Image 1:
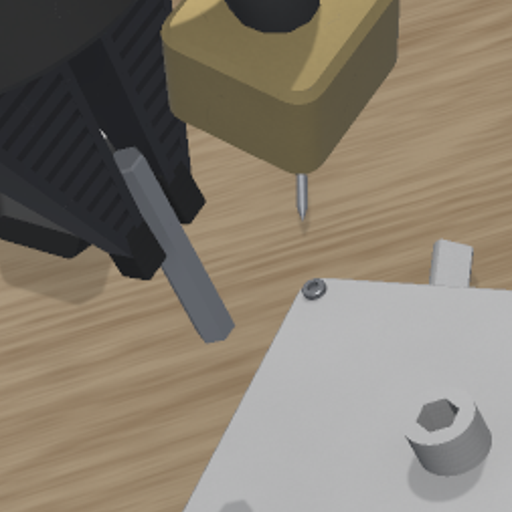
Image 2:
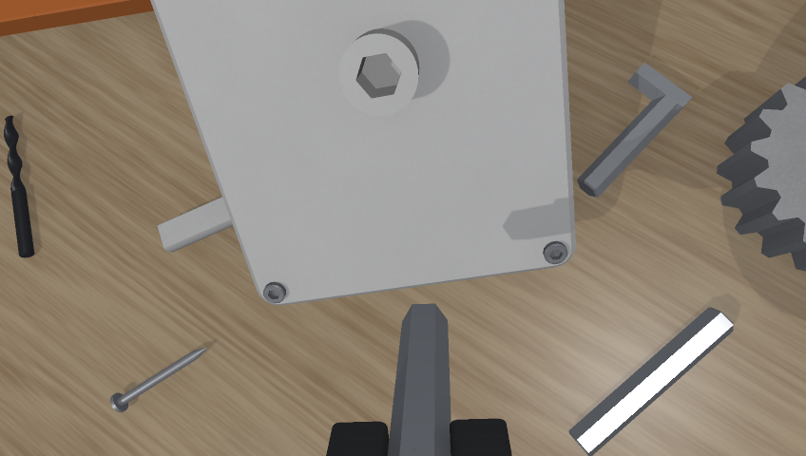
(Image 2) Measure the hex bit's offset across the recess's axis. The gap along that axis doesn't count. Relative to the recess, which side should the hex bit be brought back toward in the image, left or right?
Left
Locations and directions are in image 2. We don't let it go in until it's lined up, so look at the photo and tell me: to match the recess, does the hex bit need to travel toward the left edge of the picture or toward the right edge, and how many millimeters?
Toward the left edge, 14.1 mm
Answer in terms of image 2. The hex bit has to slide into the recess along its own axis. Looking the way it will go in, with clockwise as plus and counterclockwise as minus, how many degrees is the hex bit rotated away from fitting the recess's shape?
+7°
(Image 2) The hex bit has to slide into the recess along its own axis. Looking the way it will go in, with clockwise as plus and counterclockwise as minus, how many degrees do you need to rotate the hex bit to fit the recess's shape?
-7°
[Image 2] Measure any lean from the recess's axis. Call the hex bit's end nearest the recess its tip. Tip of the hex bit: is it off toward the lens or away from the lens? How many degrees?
Away from the lens, 2°
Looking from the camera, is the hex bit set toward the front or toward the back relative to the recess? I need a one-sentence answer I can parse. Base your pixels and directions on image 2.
It is set toward the back.
